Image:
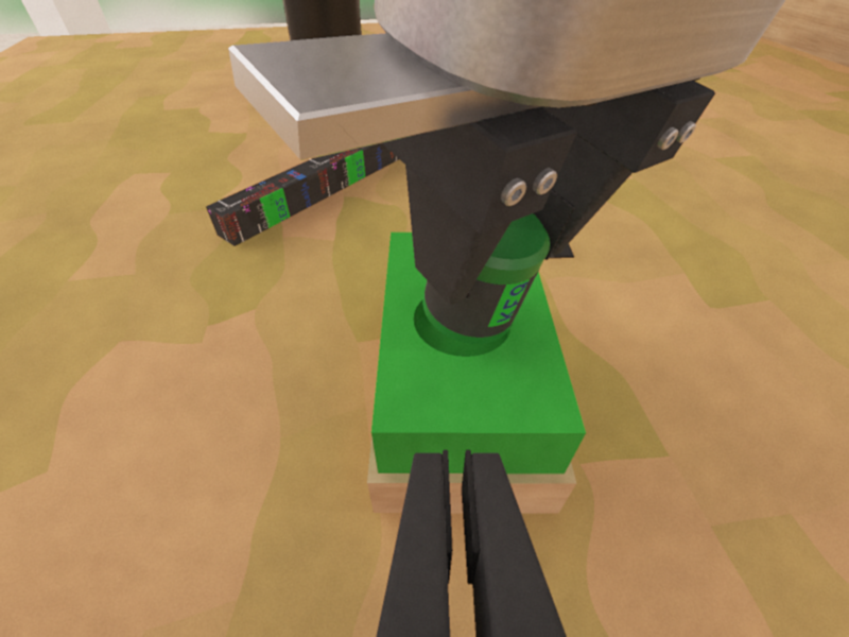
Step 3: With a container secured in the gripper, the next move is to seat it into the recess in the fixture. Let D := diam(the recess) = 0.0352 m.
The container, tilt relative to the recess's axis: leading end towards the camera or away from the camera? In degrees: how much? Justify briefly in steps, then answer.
If it were straight, the container would be seen about 46° from end-on
It's seen about 43° from end-on
Its rear end leans 46 - 43 = 3° towards the camera, so its leading end points away from the camera
So: 3° away
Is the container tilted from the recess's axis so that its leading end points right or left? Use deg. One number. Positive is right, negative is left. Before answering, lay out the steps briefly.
Leading end at (466, 310)
10 mm back along its center line: (473, 290)
If it were straight, that would be at (469, 288)
The difference has a component of 4.9 px right
At about 3.02 px/mm, that's 4.9 / 3.02 = 1.6 mm
Its rear end leans asin(1.6 / 10) = 9° that way, so its leading end points left
So: -9
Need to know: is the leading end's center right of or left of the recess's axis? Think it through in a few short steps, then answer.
Leading end at (466, 310), recess at (462, 318)
Gap along the axis ≈ 4.7 mm
Pushed straight in, it lands at (465, 319)
Its miss has a component of 3.6 px right
Scale that way ≈ 2.81 px/mm
Offset = 3.6 / 2.81 = 1.3 mm
So: Right
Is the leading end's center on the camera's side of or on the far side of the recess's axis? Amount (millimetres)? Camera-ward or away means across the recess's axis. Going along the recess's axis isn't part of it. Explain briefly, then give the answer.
Leading end at (466, 310), recess at (462, 318)
Gap along the axis ≈ 4.7 mm
Pushed straight in, it lands at (465, 319)
Its miss has a component of 0.4 px towards the camera
Scale that way ≈ 1.99 px/mm
Offset = 0.4 / 1.99 = 0.2 mm
So: 0.2 mm to the camera's side
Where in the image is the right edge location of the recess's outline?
(511, 323)
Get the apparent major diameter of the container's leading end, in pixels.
80
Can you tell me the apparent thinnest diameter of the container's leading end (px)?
58
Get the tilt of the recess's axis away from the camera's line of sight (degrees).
45
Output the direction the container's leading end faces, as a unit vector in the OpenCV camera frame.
[-0.16, 0.62, 0.77]
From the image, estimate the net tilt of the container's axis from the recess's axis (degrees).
10
